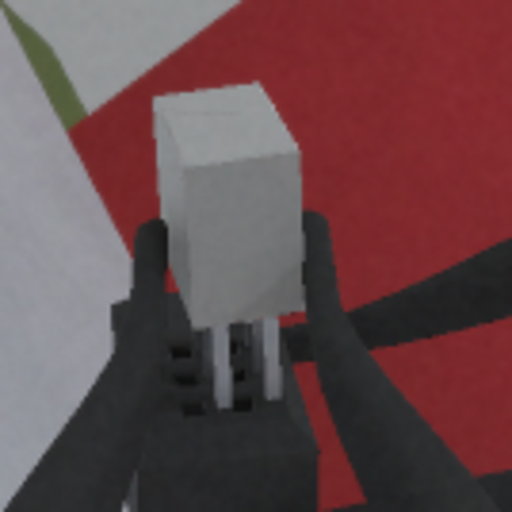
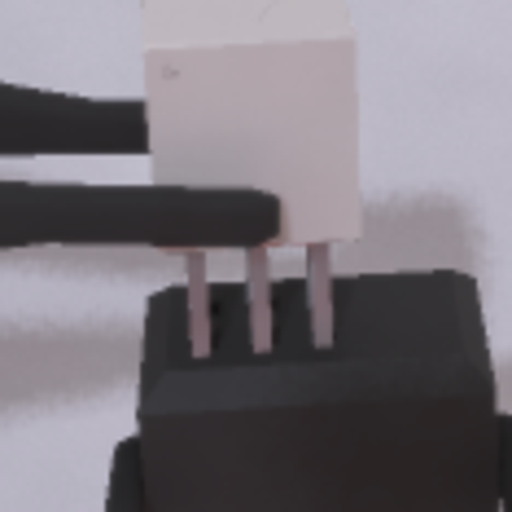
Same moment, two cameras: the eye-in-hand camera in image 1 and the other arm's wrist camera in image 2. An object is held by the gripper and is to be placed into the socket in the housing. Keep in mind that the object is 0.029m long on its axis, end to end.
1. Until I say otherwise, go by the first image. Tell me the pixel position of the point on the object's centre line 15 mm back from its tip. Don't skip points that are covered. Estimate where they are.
x=229, y=244

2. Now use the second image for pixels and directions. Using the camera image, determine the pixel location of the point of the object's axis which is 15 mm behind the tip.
x=252, y=171

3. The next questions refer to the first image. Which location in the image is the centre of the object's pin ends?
x=236, y=371

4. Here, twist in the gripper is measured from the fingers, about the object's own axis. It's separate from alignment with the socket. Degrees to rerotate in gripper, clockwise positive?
+12°

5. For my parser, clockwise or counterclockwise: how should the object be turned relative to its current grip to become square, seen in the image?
clockwise

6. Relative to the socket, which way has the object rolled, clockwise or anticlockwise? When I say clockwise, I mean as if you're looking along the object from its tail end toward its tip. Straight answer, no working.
anticlockwise

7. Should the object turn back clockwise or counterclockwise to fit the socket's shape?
clockwise

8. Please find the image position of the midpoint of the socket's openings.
x=211, y=376

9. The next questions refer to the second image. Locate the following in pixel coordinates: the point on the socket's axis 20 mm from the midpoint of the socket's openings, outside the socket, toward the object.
x=248, y=110

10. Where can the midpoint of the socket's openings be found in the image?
x=263, y=319

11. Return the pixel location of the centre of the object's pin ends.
x=260, y=331

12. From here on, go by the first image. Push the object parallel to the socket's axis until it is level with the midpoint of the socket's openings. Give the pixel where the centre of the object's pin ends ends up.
x=236, y=375

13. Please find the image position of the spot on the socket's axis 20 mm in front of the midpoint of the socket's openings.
x=212, y=205

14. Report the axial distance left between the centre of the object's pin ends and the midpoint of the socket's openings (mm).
0.5

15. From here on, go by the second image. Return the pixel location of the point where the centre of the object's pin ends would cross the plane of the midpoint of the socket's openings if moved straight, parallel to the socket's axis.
x=260, y=336

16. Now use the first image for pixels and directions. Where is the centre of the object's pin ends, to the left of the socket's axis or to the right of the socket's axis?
right

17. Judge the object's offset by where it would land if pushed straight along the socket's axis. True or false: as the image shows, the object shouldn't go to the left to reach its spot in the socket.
False

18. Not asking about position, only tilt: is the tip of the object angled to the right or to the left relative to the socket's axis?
right
